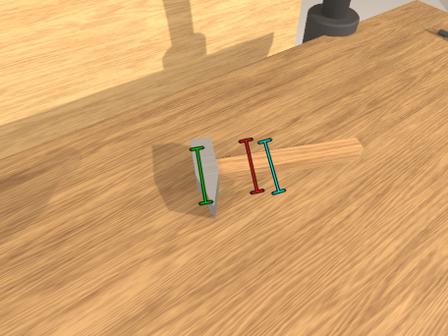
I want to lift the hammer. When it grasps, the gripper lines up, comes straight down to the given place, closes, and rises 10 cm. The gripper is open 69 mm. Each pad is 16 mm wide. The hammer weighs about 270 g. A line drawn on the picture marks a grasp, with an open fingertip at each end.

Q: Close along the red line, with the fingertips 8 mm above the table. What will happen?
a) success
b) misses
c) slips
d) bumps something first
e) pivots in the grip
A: a
